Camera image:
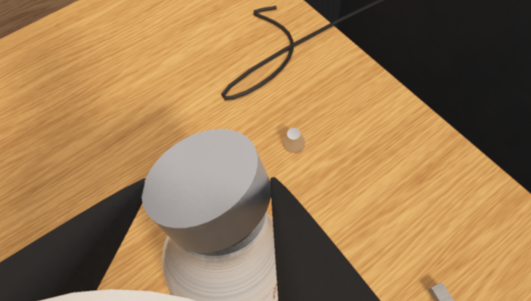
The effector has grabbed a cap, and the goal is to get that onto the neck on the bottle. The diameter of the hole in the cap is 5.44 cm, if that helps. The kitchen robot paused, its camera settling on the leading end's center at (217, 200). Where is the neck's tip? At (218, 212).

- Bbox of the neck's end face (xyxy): [170, 177, 265, 255]
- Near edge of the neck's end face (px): (224, 254)
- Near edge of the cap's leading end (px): (223, 249)
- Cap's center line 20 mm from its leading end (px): (201, 177)
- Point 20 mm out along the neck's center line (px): (215, 189)
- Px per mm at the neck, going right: 1.9
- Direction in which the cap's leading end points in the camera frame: [0.28, 0.66, 0.70]
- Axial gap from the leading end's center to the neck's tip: 10.5 mm
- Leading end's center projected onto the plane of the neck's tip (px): (219, 212)
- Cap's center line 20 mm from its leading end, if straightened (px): (213, 175)
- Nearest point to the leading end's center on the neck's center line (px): (216, 201)

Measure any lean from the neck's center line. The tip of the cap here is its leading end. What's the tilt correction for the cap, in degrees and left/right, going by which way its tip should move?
17.3° left

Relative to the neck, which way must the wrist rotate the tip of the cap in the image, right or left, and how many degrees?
Left, 17.3 degrees

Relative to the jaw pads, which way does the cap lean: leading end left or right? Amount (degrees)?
Right, 17.3°
